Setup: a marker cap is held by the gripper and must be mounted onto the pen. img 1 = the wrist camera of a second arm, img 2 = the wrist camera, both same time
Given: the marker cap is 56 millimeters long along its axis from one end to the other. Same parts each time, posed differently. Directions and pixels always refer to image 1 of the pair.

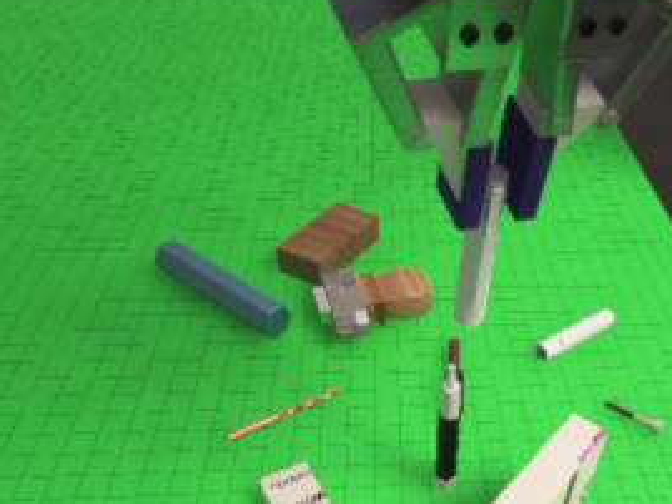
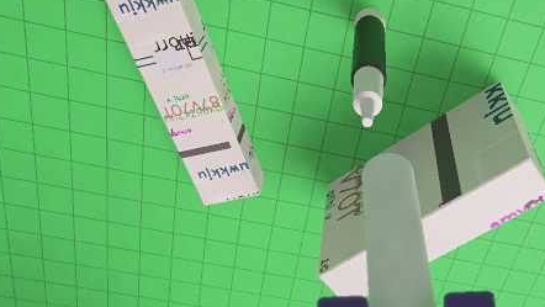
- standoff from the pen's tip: 23.5 mm

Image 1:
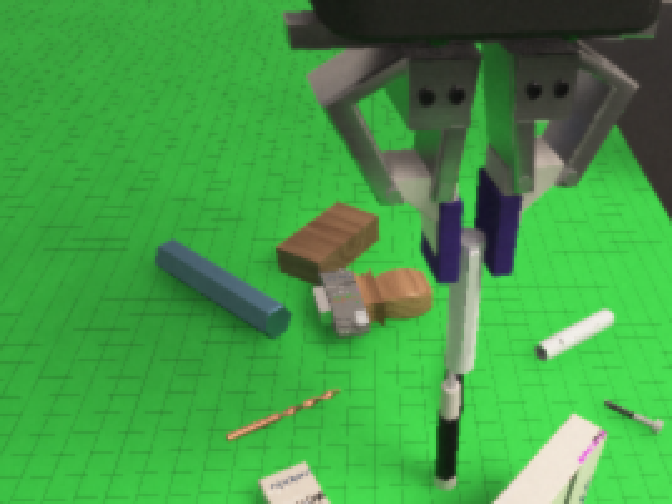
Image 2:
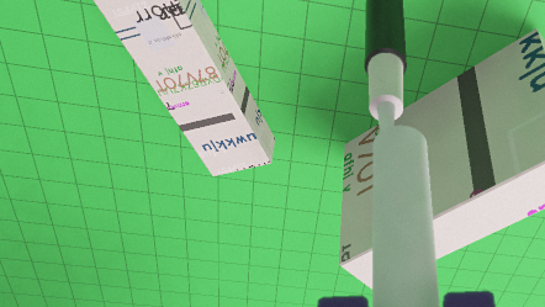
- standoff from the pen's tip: 1.2 mm

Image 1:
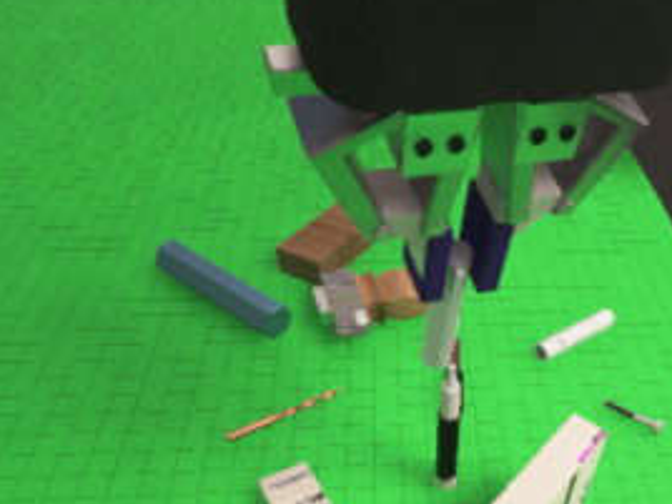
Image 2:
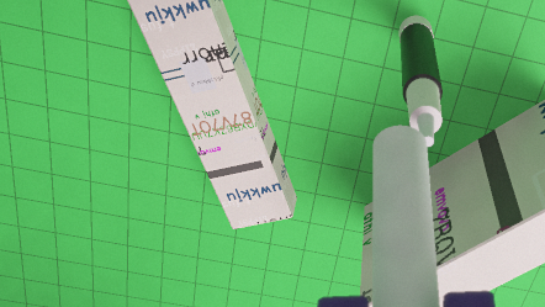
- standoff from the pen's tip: 4.8 mm

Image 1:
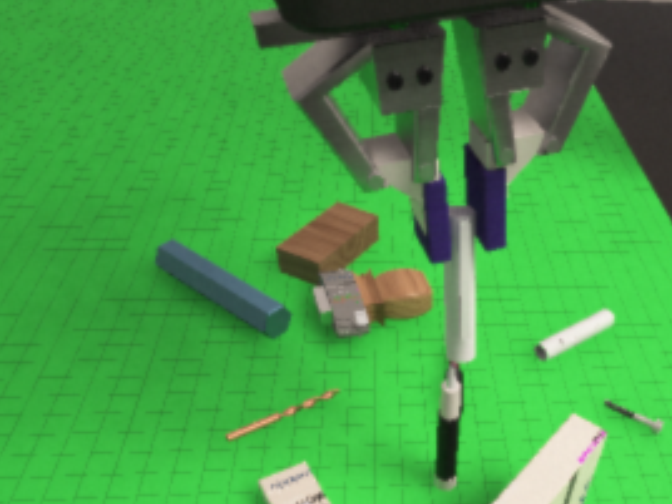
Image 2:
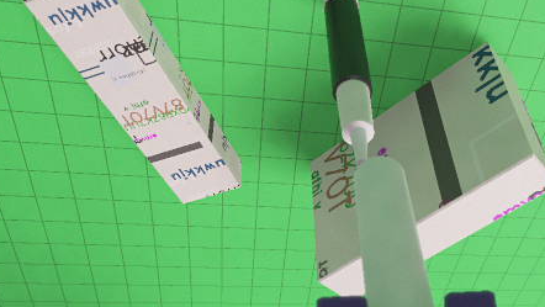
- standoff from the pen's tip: 5.0 mm

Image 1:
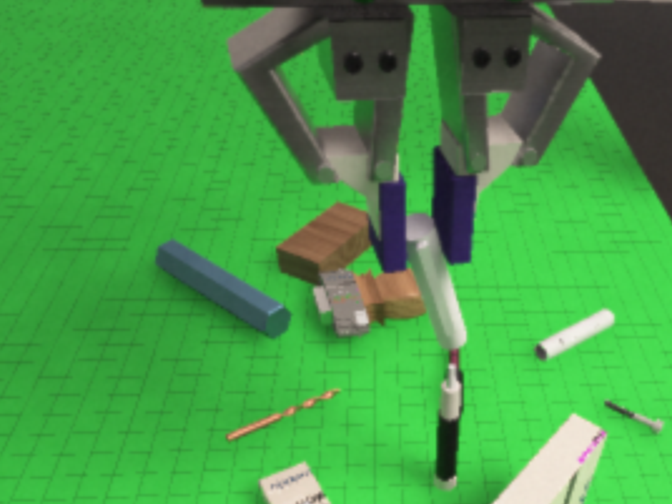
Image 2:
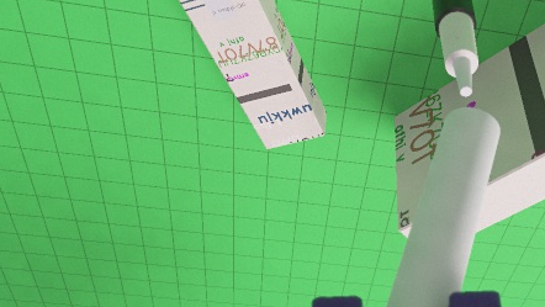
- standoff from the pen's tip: 13.3 mm

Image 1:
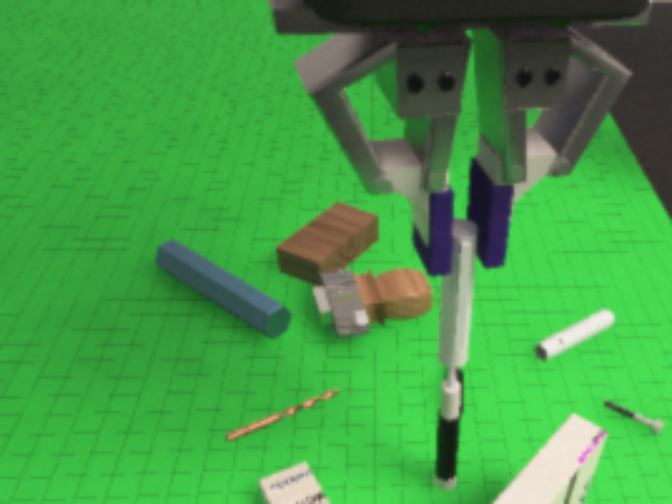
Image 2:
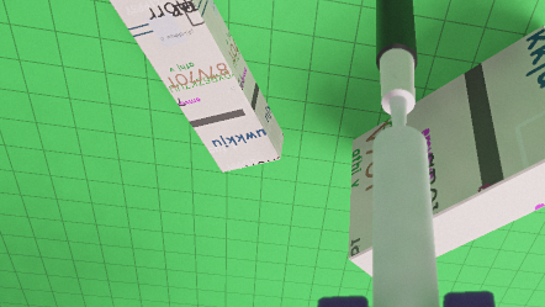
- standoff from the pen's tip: 4.1 mm
